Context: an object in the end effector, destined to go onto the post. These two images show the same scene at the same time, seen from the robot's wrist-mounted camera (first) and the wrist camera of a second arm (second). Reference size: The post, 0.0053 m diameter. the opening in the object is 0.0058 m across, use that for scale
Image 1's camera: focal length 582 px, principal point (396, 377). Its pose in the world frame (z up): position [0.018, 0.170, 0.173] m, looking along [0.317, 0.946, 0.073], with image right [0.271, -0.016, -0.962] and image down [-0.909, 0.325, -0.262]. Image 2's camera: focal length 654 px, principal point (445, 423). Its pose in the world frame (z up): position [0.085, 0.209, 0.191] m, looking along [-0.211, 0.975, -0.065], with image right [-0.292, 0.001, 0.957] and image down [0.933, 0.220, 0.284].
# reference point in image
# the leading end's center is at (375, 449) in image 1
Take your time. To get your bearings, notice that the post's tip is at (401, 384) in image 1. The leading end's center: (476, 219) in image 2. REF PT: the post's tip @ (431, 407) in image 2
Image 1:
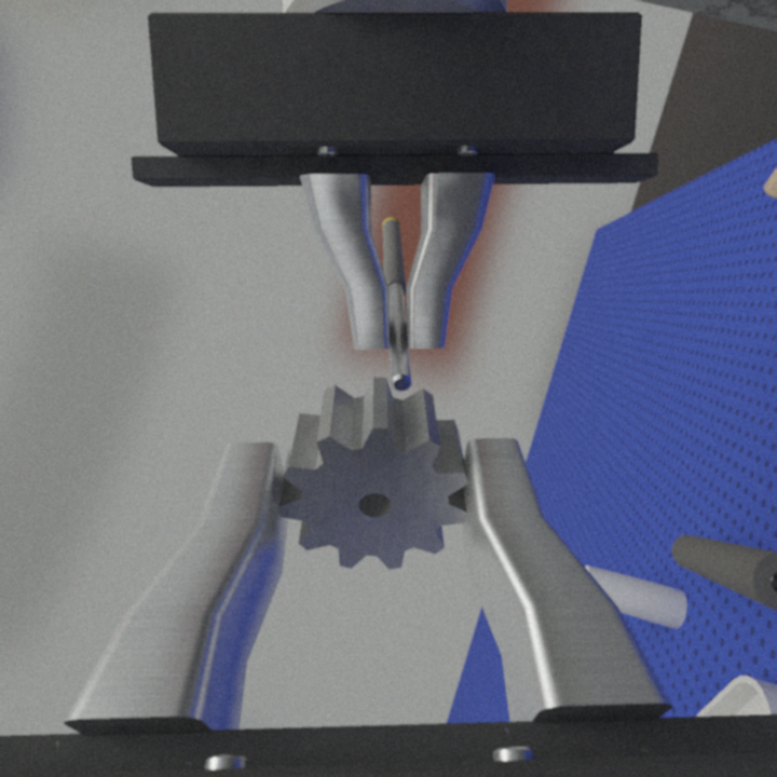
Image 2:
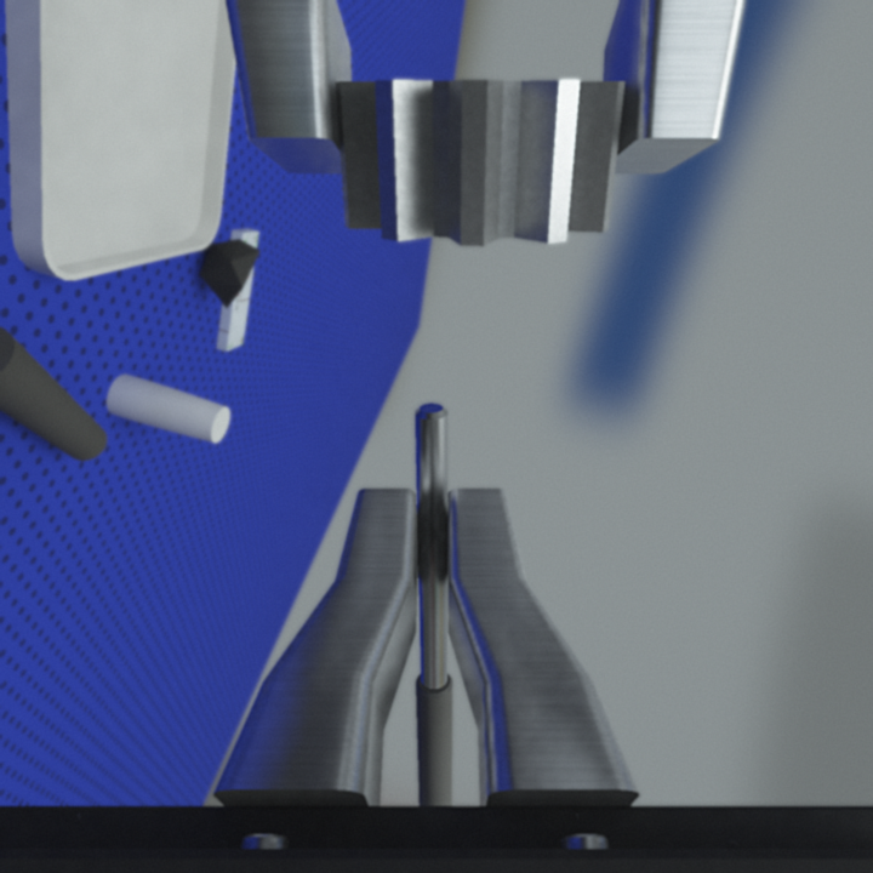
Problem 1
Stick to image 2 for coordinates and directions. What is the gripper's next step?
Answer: Move the object 6.3 mm to the left and 2.7 mm away from the viewer. Then guide it straight on.
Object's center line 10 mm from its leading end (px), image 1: (375, 483)
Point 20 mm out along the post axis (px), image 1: (404, 434)
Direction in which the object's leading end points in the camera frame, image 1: [-0.03, -0.52, 0.85]
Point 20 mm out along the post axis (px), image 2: (429, 278)
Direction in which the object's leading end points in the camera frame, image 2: [0.00, 0.89, 0.45]
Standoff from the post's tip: 28.6 mm
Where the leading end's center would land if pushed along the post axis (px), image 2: (472, 415)
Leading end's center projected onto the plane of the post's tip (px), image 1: (375, 375)
